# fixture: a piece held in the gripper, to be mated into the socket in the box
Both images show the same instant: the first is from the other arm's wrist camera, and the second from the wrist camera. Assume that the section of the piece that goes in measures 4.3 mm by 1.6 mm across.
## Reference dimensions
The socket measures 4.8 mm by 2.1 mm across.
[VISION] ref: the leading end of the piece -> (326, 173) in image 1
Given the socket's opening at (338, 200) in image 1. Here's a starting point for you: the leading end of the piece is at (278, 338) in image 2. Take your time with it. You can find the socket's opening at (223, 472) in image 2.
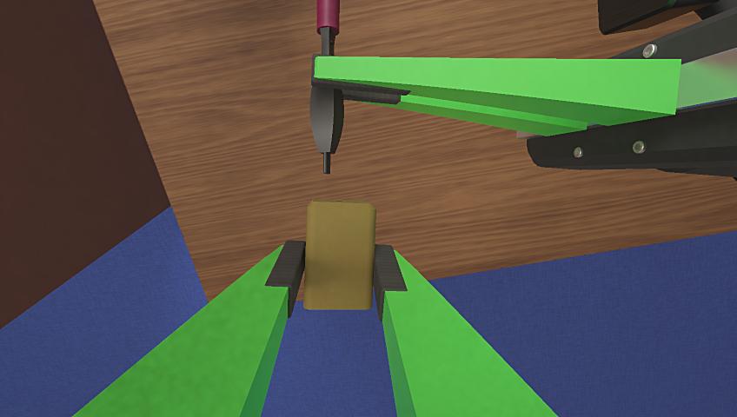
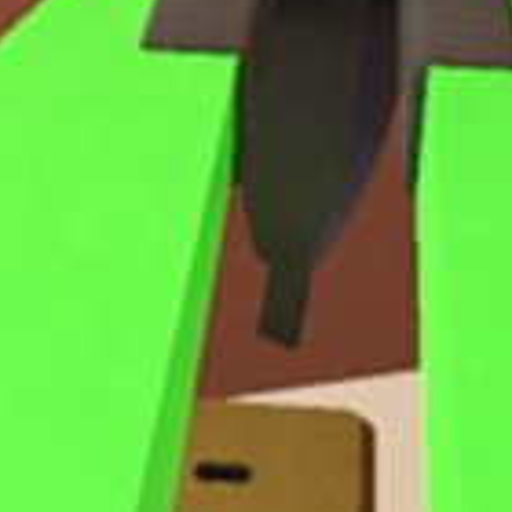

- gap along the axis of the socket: 10 mm
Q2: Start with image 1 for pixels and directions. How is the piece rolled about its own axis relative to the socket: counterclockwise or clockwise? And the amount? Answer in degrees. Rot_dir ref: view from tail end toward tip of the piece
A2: 26° clockwise
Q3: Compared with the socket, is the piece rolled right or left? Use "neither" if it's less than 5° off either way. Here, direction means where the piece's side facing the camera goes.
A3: left
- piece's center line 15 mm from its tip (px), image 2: (305, 185)
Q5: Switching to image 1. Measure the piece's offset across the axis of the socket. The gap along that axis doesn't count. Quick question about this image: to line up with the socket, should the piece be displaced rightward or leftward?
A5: It should be displaced rightward.
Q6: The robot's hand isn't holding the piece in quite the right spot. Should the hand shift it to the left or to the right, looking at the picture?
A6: It should shift it to the right.
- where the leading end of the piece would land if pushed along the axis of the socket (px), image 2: (267, 438)
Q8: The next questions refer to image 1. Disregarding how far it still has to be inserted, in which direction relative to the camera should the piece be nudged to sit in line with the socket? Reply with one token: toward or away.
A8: toward
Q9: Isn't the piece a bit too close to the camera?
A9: No
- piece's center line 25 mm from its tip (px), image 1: (327, 109)
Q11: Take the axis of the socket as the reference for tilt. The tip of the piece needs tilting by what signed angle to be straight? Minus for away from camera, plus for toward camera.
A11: -3°
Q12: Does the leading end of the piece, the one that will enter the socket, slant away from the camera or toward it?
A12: toward
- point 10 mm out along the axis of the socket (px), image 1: (339, 174)
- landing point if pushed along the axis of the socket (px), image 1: (325, 200)
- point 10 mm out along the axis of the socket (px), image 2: (233, 372)
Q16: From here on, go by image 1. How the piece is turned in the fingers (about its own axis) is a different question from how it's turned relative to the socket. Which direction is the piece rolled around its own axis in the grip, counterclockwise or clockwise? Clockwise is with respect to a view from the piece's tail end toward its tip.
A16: clockwise
